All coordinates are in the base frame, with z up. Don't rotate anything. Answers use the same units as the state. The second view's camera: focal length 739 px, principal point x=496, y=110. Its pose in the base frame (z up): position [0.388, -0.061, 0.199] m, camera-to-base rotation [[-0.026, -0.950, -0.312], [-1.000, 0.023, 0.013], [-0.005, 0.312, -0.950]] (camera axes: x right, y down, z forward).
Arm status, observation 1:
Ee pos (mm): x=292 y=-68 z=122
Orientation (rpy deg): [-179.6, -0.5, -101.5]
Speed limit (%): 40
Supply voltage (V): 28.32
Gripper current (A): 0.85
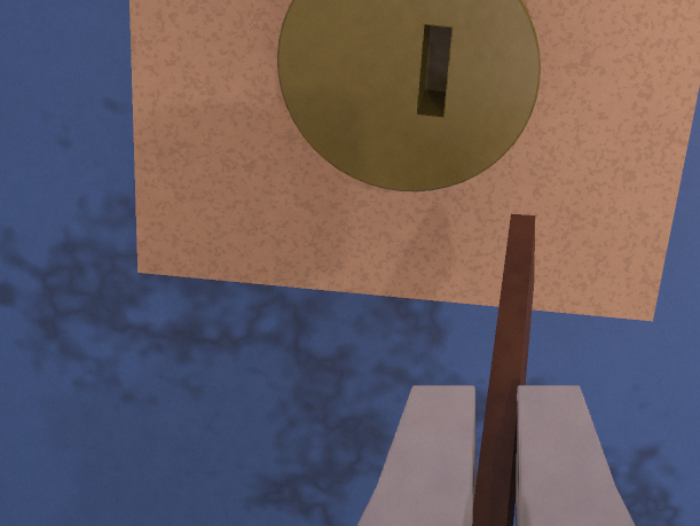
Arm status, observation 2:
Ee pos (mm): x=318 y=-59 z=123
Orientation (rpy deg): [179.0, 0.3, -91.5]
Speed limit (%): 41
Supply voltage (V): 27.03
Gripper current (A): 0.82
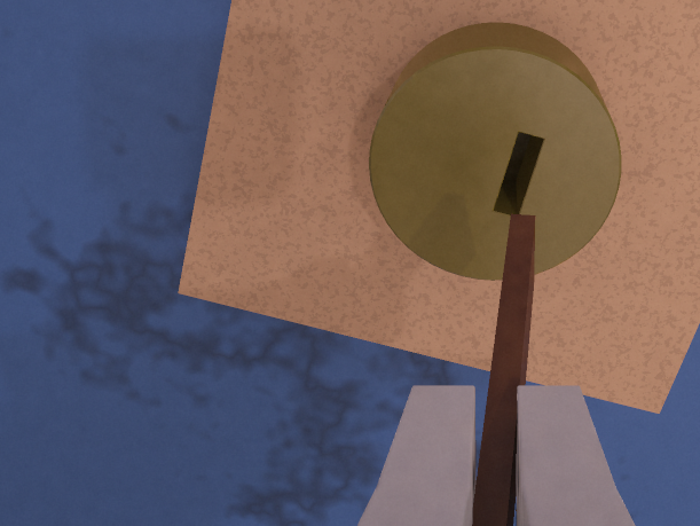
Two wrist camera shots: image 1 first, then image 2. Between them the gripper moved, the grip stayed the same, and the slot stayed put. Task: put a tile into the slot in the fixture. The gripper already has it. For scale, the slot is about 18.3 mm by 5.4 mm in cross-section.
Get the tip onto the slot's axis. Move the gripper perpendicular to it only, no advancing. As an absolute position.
x=318 y=-59 z=123
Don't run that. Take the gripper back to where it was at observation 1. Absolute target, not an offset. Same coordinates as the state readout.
x=292 y=-68 z=122
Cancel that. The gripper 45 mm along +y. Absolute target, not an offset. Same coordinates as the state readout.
x=318 y=-14 z=123
